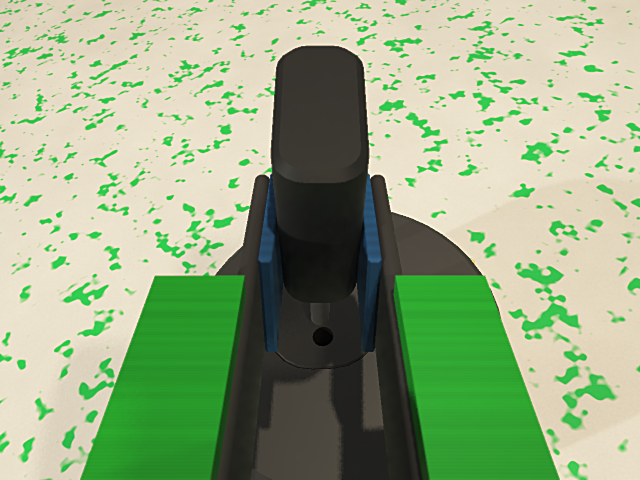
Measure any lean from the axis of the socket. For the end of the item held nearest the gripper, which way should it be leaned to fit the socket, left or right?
left
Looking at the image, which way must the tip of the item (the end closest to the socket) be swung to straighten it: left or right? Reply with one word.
right
